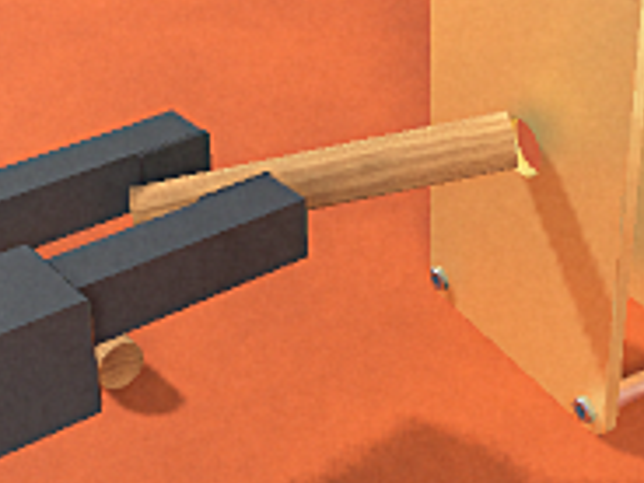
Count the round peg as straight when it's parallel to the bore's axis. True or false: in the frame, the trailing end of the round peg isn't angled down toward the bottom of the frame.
True

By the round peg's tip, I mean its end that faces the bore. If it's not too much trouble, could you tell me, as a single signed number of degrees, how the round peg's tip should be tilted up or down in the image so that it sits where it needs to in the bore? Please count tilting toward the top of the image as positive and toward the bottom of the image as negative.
+7.7°

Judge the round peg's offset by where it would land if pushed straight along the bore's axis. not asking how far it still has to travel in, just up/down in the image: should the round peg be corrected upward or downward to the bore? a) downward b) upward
a

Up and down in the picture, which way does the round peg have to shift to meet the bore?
Down

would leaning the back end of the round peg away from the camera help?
no
